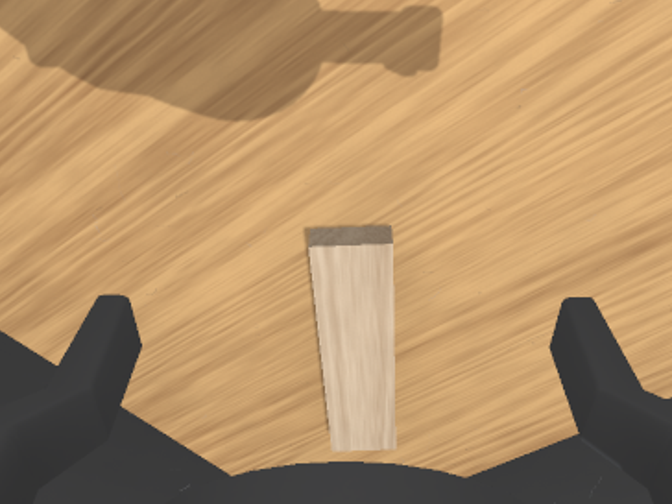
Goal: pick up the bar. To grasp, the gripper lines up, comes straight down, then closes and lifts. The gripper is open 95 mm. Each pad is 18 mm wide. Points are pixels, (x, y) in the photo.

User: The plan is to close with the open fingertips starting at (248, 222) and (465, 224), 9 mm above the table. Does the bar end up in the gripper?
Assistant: No.
